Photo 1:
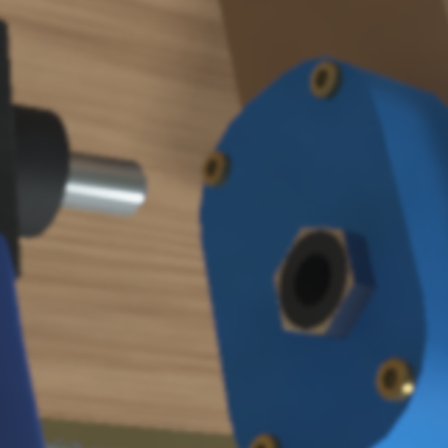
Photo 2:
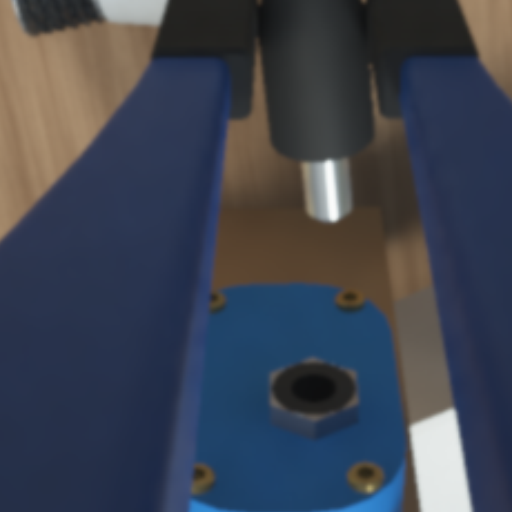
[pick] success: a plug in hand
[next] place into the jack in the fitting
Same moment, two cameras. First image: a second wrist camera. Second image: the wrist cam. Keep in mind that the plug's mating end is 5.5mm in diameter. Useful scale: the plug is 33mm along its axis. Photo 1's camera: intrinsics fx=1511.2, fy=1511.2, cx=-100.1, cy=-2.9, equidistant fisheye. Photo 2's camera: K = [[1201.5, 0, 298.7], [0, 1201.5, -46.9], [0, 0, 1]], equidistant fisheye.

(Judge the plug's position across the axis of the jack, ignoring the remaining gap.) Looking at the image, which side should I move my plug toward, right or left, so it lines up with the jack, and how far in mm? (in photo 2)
Left, 1.8 mm

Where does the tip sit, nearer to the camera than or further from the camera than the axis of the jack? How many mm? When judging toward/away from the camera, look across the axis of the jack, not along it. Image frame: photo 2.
further, 4.2 mm

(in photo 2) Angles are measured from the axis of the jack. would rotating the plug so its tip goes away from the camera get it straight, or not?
no

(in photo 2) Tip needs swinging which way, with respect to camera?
Toward the camera.
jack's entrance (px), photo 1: (312,279)
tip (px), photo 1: (136,189)
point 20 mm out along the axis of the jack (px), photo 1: (163,244)
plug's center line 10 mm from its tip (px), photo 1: (46,175)
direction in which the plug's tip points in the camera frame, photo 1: [0.91, 0.19, 0.37]
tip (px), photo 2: (329,212)
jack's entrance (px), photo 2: (313,388)
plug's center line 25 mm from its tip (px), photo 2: (312,25)
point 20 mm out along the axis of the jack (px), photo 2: (314,260)
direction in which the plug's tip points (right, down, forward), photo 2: [0.09, 0.92, 0.38]
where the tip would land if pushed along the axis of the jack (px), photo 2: (328,367)
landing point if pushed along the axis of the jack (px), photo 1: (317,237)

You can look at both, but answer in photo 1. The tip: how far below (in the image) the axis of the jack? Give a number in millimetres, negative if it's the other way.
-4.5
